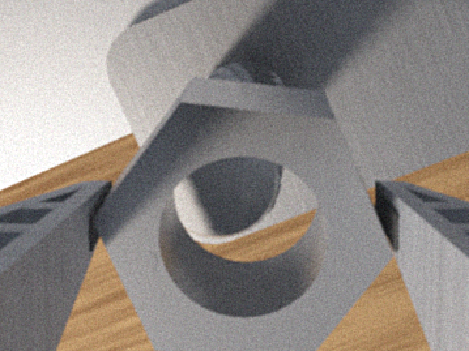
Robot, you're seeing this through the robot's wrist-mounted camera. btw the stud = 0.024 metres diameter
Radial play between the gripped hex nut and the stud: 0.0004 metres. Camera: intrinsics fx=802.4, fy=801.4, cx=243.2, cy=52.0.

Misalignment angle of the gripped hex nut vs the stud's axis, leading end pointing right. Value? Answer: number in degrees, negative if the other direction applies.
-3
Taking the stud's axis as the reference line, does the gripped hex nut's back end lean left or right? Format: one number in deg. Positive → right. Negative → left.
+3
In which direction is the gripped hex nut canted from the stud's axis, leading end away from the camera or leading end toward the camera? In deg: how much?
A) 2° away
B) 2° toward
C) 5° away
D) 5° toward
A
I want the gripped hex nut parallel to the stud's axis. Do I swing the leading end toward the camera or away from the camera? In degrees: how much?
Toward, 2°
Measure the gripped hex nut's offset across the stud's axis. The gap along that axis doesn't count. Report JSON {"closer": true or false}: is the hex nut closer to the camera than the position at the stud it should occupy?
{"closer": true}
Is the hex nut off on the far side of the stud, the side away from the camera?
No
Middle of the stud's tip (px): (215, 179)
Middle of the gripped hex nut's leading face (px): (246, 193)
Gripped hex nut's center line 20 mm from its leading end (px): (242, 237)
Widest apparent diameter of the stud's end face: 120 px
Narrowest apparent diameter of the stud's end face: 113 px
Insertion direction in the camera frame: [0.09, -0.17, 0.98]
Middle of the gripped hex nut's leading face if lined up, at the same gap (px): (209, 192)
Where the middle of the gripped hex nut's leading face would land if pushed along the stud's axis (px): (249, 180)
